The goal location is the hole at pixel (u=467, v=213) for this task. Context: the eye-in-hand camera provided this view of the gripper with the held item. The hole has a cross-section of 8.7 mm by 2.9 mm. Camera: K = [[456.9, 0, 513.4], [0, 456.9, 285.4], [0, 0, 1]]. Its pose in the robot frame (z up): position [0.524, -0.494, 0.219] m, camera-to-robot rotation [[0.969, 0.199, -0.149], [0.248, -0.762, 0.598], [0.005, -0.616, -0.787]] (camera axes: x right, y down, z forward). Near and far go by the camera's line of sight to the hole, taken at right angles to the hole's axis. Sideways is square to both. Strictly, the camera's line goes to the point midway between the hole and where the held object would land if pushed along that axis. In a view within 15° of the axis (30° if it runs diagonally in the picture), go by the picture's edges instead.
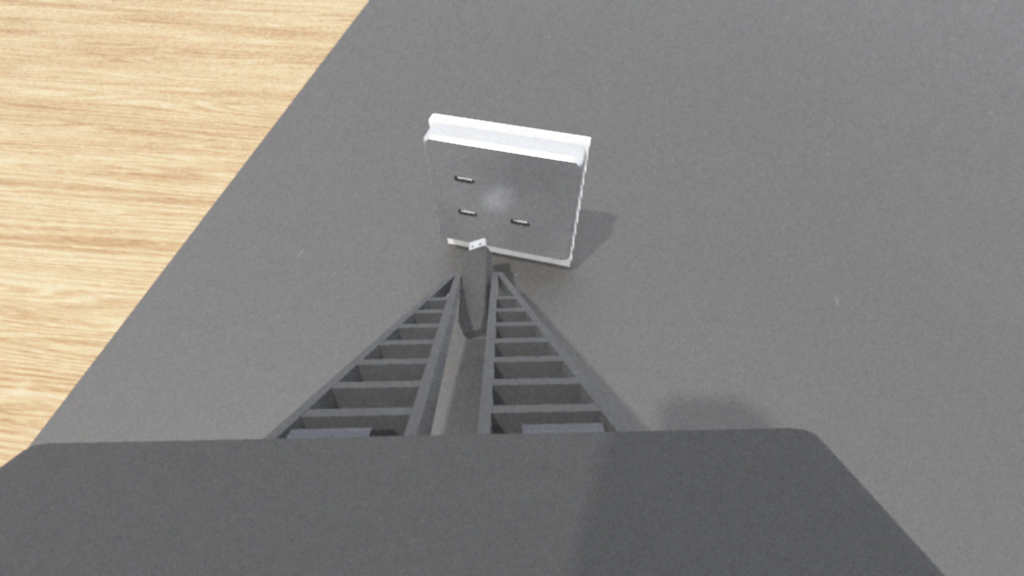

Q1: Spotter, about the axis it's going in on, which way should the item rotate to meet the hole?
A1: Clockwise
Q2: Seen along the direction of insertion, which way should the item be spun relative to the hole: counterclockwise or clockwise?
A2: It should be spun clockwise.
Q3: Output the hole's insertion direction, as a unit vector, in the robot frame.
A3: [0.00, 1.00, 0.00]
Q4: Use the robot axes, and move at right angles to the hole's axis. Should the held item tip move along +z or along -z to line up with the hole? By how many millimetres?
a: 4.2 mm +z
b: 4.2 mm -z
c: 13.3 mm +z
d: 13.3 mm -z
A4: a
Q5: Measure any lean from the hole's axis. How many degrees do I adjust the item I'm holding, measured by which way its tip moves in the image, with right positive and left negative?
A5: 14°
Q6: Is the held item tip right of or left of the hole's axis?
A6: Right
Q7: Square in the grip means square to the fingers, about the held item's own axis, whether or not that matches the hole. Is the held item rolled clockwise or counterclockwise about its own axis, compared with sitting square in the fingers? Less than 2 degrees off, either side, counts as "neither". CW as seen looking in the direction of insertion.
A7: Counterclockwise
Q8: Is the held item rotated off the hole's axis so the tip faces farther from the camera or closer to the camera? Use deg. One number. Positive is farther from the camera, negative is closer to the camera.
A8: +6
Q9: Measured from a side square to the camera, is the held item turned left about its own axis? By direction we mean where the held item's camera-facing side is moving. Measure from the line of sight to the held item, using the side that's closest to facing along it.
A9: Yes
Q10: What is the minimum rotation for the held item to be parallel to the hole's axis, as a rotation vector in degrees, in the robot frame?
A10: [1, 0, -16]
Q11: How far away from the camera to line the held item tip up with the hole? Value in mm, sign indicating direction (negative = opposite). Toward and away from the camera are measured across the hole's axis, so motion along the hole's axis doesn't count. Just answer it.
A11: -0.9
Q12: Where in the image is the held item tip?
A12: (478, 241)
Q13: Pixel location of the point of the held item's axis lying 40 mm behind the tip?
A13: (475, 315)
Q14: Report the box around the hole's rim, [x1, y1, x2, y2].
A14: [458, 209, 476, 216]
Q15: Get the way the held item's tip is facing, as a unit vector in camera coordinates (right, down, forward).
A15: [-0.02, -0.78, 0.63]
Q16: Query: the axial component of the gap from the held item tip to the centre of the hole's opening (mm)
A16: 12.5 mm
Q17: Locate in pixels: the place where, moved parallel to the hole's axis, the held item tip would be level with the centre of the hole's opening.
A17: (485, 222)
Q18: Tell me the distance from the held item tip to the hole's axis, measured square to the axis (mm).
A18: 9.6 mm
